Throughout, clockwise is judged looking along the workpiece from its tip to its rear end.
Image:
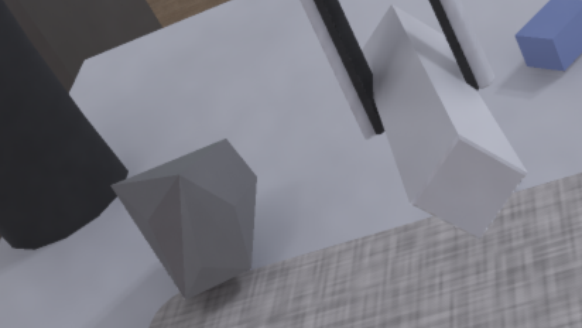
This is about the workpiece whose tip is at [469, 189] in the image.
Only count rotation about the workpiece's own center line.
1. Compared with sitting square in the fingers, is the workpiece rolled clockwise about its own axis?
no
